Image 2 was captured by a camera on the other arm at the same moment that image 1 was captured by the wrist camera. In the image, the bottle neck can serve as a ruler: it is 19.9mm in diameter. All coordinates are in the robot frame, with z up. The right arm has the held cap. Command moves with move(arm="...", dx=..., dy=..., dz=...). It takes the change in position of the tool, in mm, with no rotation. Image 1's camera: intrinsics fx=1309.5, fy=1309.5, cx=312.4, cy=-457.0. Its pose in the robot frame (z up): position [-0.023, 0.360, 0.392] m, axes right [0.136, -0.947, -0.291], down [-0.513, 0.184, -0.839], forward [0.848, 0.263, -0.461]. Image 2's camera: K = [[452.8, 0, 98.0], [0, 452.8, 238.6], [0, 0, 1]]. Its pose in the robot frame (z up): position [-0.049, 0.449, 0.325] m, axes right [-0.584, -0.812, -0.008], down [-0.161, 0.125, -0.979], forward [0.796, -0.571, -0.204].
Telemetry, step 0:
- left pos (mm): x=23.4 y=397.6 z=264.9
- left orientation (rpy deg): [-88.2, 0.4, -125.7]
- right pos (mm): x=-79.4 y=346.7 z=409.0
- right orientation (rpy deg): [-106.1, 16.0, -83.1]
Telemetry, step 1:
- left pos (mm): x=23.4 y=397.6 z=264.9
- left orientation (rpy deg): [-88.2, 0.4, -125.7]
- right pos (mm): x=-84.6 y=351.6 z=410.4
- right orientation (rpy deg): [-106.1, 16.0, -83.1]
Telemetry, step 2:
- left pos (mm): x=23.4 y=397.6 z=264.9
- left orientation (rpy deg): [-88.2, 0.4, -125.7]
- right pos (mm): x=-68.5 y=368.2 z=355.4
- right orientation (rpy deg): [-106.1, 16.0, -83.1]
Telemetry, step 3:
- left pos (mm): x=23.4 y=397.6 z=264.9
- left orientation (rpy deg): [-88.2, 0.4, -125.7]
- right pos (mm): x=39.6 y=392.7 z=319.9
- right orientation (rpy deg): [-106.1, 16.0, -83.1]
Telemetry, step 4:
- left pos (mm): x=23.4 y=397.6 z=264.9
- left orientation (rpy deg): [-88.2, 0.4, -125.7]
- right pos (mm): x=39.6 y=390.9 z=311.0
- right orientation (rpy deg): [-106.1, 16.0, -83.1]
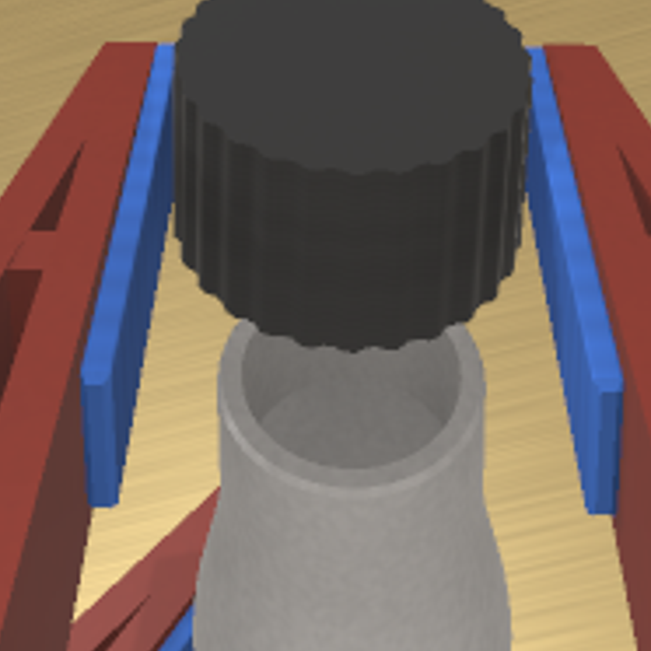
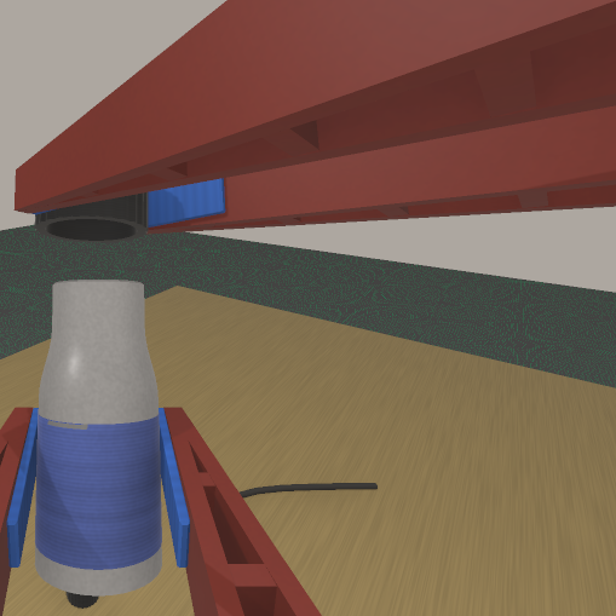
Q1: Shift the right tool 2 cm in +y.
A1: move(arm="right", dx=0.0, dy=20.0, dz=0.0)
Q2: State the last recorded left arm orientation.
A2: [-88.2, 0.4, -125.7]
